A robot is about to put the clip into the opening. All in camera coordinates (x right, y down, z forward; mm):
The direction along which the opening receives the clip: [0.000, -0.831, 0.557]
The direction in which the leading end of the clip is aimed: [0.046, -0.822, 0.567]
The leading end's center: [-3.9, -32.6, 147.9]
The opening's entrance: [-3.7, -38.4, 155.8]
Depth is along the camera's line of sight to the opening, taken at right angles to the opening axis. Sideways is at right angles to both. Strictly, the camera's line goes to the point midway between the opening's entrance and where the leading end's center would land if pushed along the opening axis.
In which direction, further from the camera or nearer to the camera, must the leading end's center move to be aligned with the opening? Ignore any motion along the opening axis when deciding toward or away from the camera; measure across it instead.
Further
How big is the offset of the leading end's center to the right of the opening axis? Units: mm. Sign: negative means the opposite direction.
-0.2
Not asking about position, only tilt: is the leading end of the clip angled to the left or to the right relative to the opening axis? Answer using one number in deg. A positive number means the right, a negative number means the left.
3
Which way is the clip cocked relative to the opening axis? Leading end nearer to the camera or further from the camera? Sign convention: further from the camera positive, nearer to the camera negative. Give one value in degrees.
1
